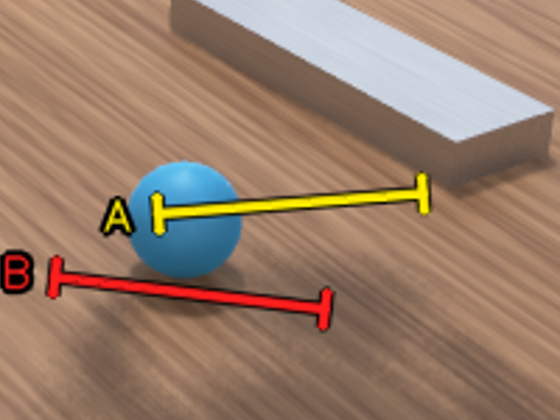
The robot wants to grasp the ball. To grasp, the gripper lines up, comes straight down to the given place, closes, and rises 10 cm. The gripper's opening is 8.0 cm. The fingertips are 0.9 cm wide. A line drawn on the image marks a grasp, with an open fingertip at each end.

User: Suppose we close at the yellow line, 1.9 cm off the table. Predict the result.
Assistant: A finger hits the ball on the way in.
